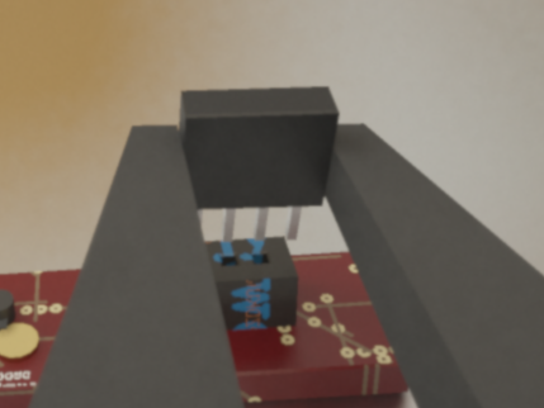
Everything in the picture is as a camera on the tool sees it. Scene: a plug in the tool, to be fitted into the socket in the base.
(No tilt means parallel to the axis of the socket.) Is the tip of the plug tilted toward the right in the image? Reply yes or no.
no
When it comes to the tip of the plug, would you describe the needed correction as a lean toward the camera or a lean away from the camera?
Toward
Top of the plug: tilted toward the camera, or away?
Toward
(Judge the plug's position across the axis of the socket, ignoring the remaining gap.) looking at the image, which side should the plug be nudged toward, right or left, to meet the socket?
left
